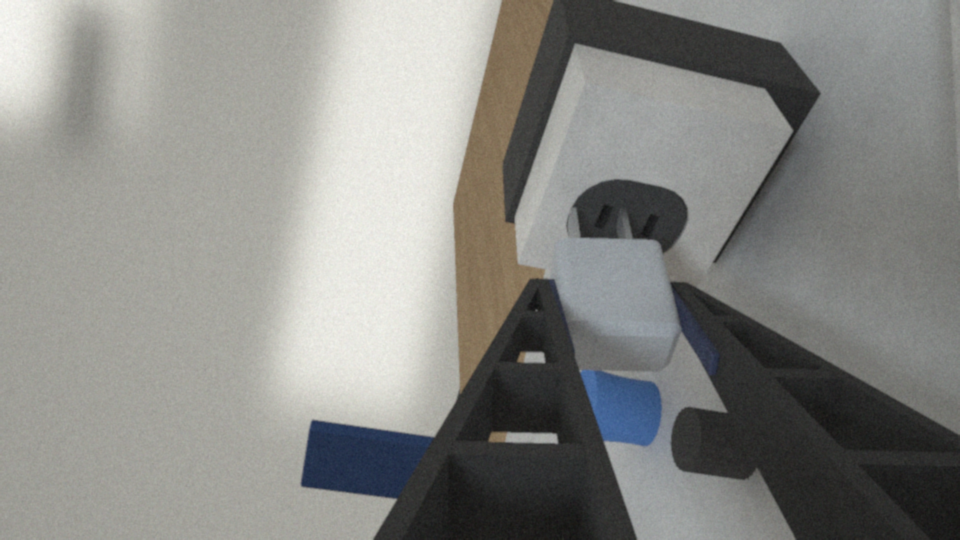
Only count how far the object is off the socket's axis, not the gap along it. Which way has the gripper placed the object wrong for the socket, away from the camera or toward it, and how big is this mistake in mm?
Toward the camera, 4.7 mm.

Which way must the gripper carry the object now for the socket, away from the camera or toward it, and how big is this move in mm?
Away from the camera, 4.7 mm.

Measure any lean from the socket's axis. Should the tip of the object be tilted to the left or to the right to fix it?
The tip should be tilted to the left.

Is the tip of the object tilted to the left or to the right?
The tip is tilted to the right.

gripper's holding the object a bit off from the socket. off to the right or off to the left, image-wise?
to the left

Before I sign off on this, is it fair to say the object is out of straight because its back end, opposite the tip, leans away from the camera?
Yes

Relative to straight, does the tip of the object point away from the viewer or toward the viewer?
toward

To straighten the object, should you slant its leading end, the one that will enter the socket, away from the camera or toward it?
away

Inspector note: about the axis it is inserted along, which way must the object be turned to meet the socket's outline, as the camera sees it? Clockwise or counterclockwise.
clockwise

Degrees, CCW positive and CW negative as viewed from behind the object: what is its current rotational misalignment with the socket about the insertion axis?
12°

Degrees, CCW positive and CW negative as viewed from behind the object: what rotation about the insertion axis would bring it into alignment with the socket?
-12°
